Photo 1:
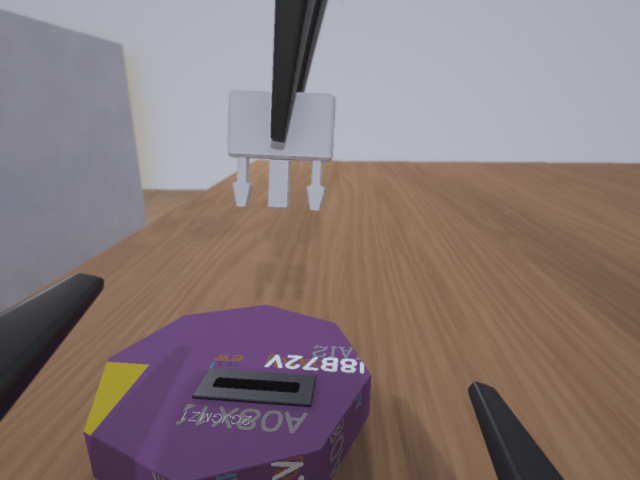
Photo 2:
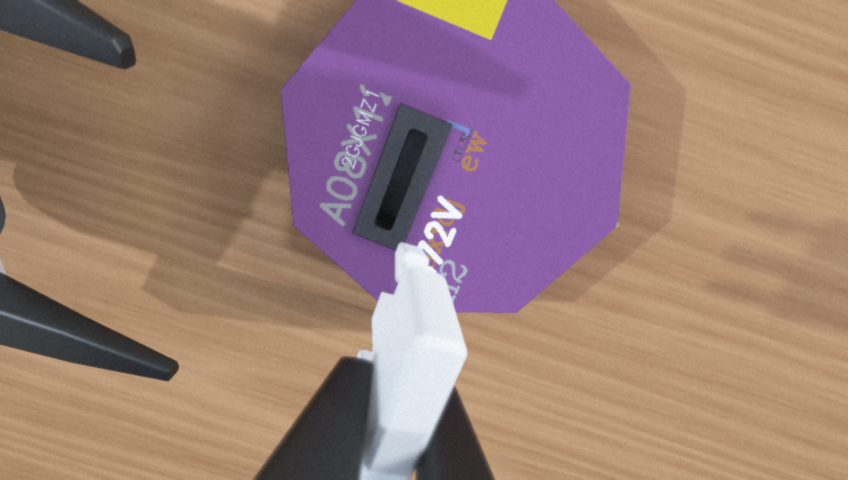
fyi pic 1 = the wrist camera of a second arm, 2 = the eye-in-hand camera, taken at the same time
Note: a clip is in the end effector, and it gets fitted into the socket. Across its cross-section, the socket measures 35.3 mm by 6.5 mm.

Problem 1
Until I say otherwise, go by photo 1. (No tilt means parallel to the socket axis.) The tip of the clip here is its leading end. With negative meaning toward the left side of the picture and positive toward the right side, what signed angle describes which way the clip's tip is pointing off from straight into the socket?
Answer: -4°
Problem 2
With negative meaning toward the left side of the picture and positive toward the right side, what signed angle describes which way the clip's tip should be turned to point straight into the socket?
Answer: +4°
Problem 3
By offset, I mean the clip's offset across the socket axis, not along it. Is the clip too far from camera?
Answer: Yes
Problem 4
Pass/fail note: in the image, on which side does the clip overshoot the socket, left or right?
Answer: Right
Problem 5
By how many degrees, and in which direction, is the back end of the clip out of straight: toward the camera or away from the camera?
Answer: 10°, away from the camera
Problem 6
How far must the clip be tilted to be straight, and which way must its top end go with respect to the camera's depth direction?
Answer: 10 degrees, top end toward the camera
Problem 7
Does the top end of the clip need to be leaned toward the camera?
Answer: Yes
